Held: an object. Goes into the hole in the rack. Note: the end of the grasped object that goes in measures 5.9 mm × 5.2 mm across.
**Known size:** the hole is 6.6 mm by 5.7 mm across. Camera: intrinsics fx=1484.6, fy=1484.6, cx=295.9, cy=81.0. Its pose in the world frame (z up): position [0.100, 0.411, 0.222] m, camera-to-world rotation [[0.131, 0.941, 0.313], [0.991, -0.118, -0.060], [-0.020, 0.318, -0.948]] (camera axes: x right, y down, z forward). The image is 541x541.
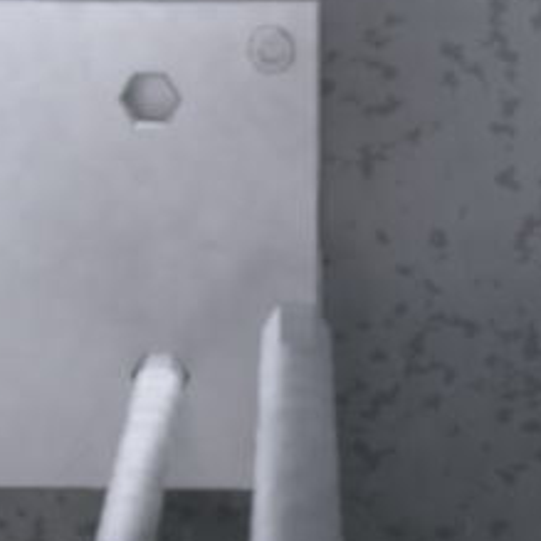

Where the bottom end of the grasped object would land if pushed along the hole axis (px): (303, 148)
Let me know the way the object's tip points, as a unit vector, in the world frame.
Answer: [0.09, -0.03, -1.00]
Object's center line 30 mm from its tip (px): (296, 495)
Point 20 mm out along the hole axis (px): (128, 163)
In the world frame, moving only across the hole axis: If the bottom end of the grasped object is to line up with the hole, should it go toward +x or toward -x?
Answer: -x
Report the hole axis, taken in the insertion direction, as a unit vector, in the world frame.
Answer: [0.00, 0.00, -1.00]
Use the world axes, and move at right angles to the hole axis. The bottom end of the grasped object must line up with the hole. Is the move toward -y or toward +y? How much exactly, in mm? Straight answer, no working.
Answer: -y, 17.1 mm
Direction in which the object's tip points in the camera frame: [0.00, -0.23, 0.97]
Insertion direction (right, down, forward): [0.02, -0.32, 0.95]
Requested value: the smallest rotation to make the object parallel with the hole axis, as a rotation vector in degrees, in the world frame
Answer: [2, 5, 0]
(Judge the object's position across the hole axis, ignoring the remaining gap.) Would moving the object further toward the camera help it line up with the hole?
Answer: Yes
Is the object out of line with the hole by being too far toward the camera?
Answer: No
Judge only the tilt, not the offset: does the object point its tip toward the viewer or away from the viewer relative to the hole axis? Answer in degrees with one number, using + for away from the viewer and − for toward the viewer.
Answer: 6
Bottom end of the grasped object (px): (296, 328)
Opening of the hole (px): (149, 100)
